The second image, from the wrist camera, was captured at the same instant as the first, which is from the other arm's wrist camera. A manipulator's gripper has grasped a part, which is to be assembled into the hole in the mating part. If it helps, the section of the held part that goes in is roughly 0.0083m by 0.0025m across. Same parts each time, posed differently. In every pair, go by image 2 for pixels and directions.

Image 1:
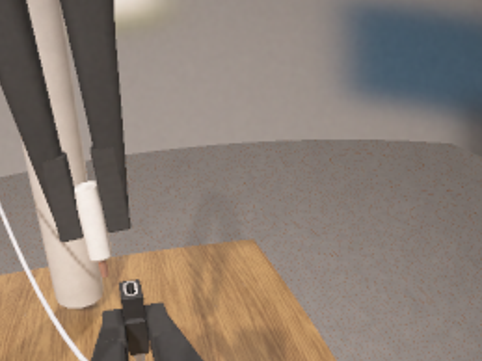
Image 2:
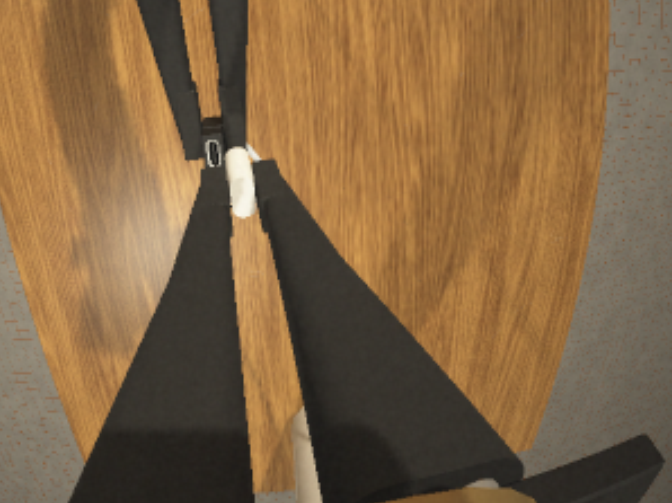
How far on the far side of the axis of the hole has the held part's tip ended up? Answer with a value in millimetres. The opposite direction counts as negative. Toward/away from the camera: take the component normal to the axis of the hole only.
-0.7
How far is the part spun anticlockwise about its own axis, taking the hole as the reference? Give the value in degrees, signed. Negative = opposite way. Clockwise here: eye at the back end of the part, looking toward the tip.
0
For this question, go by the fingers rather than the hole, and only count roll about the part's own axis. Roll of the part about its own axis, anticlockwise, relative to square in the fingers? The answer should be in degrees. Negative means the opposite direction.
0
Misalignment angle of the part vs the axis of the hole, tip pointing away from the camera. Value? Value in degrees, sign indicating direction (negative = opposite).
0

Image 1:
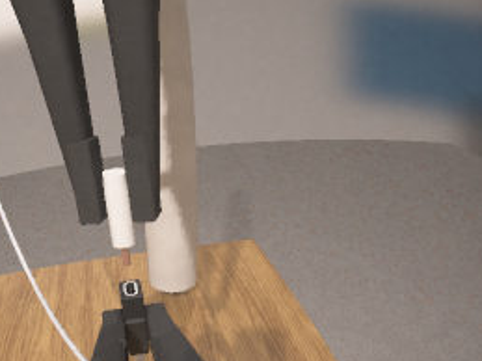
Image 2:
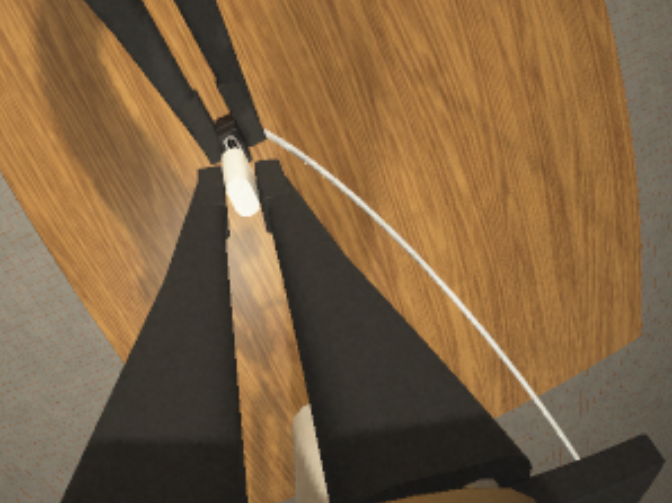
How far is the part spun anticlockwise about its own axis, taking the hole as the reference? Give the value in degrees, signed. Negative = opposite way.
0
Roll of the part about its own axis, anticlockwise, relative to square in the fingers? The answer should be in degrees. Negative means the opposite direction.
19
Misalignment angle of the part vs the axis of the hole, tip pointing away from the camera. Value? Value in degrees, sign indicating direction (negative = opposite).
0

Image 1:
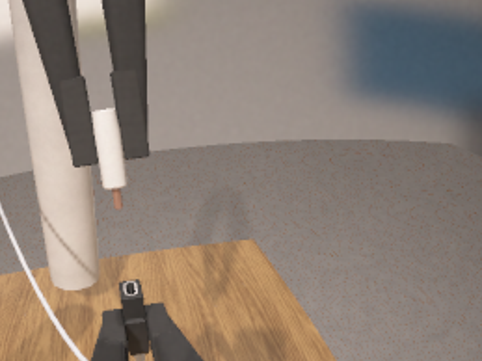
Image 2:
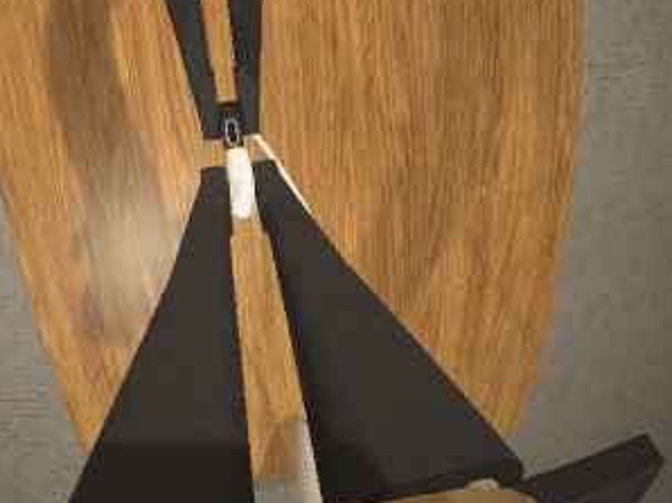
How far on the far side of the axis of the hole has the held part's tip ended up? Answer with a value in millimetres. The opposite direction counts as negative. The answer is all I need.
0.0
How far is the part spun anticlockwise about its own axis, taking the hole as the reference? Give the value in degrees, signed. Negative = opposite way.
0
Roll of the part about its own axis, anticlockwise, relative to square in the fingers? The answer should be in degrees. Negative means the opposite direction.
0
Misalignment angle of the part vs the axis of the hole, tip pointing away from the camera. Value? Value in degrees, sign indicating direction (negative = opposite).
0

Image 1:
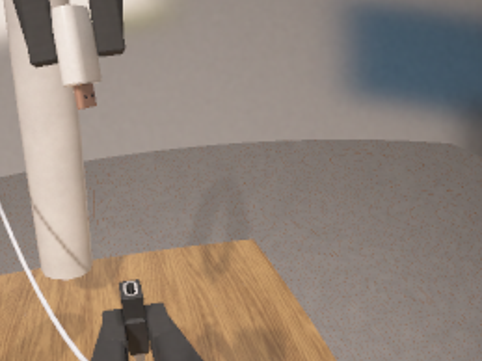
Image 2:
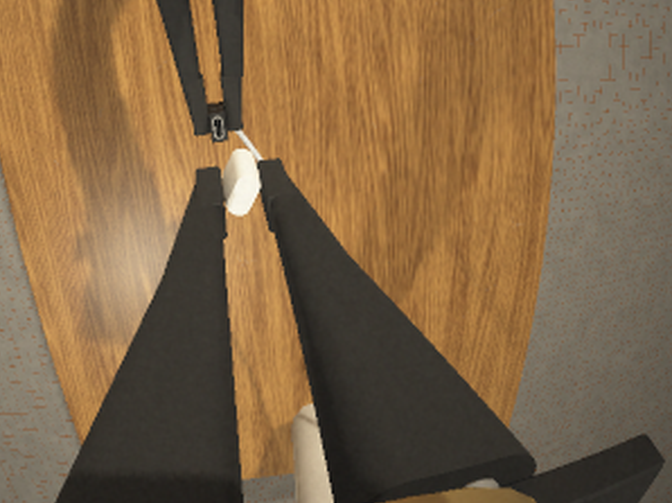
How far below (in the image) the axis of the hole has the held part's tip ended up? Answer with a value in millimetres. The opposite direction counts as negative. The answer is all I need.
-4.6
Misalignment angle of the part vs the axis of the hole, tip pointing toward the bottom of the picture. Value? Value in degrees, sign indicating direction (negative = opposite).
-1

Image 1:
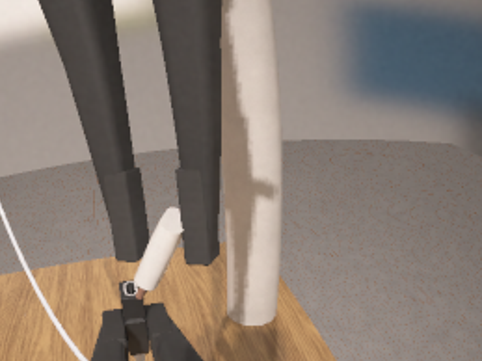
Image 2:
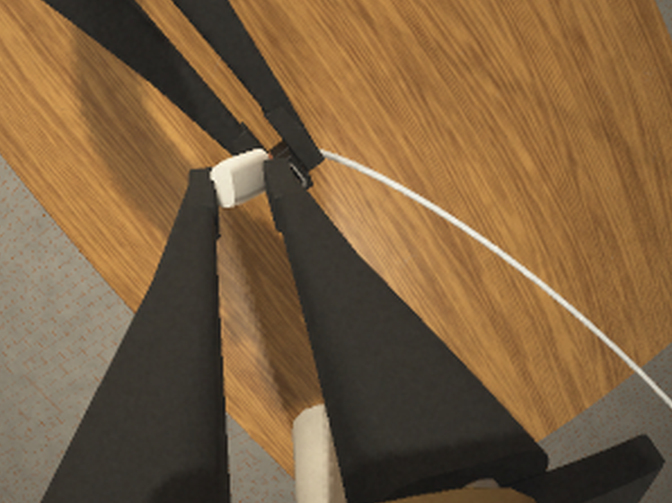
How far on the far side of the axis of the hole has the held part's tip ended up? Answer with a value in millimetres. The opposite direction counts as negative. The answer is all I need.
-6.6
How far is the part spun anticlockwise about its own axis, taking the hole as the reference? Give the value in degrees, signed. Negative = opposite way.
-26
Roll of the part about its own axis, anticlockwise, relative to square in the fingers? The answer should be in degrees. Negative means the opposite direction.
3
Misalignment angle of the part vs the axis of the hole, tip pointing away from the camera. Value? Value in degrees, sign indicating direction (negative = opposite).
14
